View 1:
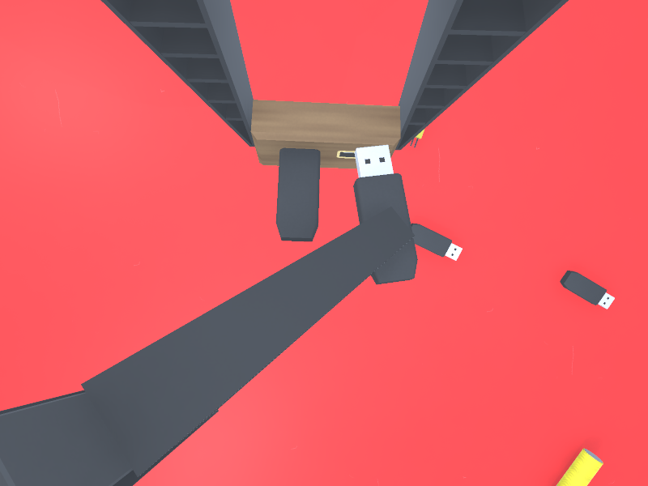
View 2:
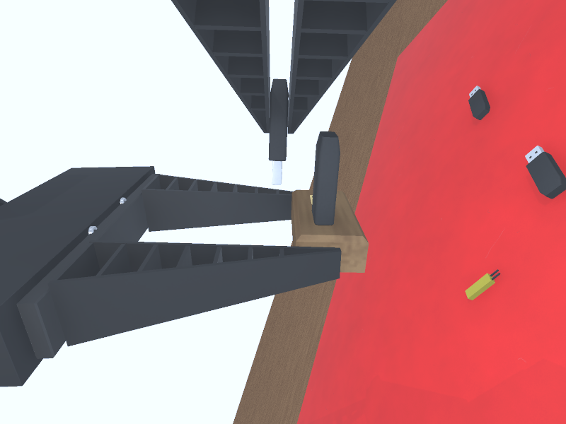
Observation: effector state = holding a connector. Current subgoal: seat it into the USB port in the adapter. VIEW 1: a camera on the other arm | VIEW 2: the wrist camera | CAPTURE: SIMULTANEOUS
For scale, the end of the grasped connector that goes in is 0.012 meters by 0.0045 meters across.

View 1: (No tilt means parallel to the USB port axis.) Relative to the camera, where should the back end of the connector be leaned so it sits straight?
Toward the camera

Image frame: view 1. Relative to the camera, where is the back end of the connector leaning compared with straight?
Away from the camera

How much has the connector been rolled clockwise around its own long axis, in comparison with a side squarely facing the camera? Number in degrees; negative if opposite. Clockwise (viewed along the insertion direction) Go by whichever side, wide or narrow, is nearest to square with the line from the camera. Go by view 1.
15

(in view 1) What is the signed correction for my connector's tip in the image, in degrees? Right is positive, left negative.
9°

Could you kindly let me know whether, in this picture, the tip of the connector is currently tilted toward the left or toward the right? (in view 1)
The tip is tilted toward the left.

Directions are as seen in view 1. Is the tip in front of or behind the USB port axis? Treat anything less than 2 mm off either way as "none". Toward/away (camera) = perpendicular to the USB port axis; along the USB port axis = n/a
in front

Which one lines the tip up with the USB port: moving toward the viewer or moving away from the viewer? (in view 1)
away

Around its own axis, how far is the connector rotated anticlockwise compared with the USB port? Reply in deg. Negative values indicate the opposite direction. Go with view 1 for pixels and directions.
-1

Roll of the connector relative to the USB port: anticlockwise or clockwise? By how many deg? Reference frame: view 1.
clockwise, 1 deg
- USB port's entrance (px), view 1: [354, 154]
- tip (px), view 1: [371, 148]
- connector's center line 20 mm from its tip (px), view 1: [380, 200]
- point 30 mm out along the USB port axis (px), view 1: [353, 223]
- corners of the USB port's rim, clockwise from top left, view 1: [340, 151], [369, 153], [367, 157], [339, 156]
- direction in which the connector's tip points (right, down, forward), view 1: [-0.14, -0.97, 0.20]
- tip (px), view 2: [277, 183]
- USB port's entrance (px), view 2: [317, 200]
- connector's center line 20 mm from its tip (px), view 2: [278, 143]
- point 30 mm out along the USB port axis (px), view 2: [321, 140]
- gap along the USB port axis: 7 mm
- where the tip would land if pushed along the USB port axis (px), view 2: [276, 196]
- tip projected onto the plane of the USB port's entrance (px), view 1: [371, 131]

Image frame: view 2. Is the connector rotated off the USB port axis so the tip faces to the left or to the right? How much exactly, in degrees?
0 deg
